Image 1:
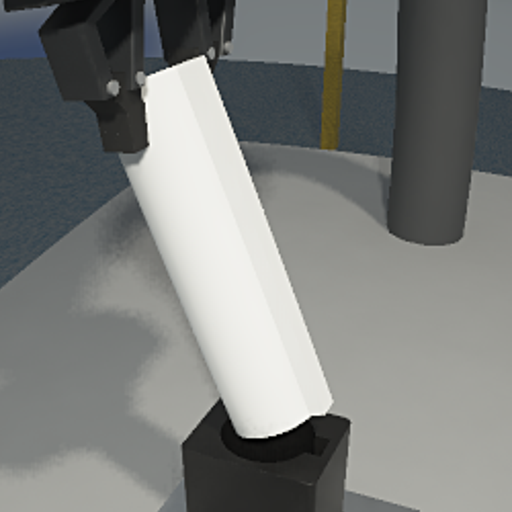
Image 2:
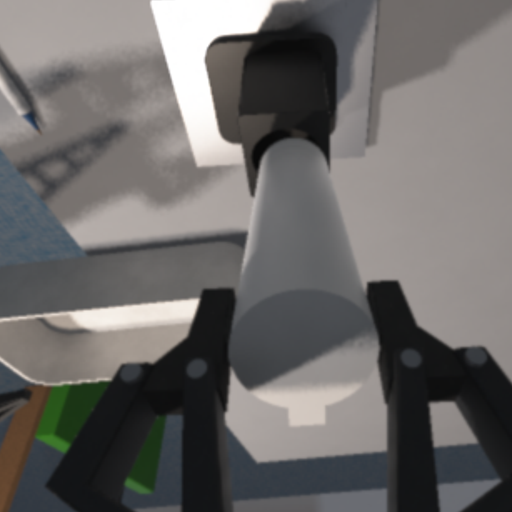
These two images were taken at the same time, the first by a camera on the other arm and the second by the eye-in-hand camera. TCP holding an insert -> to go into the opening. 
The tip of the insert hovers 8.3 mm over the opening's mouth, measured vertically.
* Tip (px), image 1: (277, 413)
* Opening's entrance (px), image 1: (267, 432)
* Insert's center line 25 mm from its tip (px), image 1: (255, 360)
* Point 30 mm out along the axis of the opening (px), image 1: (268, 372)
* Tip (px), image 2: (293, 171)
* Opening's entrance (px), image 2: (287, 158)
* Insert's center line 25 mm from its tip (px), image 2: (294, 187)
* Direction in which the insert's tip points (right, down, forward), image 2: [-0.03, -0.40, 0.92]
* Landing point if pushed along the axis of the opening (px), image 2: (293, 161)
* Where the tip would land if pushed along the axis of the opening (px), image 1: (276, 429)
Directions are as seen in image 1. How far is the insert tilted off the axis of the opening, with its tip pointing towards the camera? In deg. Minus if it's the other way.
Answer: 10
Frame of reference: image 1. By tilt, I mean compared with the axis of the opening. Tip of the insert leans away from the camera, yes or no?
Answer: No
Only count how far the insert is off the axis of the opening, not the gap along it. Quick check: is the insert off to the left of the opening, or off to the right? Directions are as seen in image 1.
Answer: It's off to the right.
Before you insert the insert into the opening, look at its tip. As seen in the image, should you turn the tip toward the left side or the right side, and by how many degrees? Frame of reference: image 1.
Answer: The left side, 21 degrees
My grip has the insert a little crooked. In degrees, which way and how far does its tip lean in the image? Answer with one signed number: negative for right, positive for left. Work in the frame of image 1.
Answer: -21°
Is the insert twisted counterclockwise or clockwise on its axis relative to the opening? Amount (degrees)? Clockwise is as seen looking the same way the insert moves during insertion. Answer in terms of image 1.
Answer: 1° clockwise
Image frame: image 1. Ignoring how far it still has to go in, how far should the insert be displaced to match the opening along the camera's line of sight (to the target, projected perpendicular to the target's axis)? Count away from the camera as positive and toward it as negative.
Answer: -2 mm
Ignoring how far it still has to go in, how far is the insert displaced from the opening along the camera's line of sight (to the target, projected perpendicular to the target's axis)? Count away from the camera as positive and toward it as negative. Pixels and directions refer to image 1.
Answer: +2 mm
